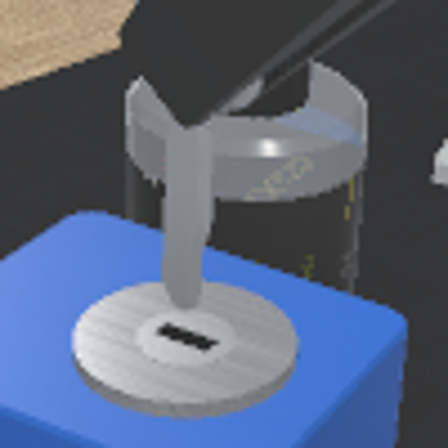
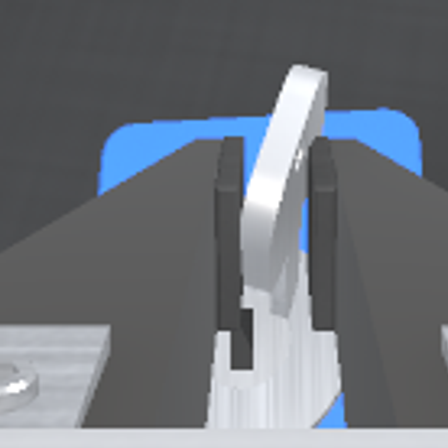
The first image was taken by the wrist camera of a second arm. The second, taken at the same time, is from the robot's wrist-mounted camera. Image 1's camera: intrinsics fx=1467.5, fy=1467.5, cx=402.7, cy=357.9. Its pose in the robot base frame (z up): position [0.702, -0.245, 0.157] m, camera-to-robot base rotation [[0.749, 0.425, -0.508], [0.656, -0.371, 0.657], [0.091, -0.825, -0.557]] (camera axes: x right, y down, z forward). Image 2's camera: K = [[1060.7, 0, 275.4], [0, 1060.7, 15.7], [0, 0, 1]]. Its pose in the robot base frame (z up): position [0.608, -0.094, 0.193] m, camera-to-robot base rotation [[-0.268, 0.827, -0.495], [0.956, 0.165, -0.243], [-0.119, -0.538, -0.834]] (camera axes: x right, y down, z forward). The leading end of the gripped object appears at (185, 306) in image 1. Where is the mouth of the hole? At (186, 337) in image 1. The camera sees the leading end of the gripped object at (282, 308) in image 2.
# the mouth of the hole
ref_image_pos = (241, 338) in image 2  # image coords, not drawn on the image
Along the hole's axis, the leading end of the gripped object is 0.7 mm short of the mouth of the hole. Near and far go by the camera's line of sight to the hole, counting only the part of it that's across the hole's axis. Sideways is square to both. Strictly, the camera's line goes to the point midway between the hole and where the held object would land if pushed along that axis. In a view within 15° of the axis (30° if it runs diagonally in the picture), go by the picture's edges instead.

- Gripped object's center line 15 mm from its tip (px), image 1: (189, 209)
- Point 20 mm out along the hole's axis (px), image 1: (187, 212)
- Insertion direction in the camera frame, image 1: [-0.09, 0.83, 0.56]
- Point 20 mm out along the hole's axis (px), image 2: (219, 294)
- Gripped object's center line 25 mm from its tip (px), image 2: (283, 239)
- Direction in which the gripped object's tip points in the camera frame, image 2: [0.00, 0.57, 0.82]
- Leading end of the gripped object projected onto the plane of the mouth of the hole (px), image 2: (282, 310)
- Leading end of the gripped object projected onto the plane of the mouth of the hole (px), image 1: (185, 310)
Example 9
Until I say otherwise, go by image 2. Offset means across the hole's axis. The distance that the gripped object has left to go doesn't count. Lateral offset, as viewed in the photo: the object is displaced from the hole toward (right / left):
Right
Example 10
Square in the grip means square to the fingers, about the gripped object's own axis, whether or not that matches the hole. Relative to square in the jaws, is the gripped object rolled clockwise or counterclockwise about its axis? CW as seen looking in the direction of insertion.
Clockwise
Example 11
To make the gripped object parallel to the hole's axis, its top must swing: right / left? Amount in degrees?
7.1° left
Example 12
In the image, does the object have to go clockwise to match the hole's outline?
No.
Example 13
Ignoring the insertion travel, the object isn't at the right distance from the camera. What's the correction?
Bring it closer to the camera.
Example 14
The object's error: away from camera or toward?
Away from the camera.
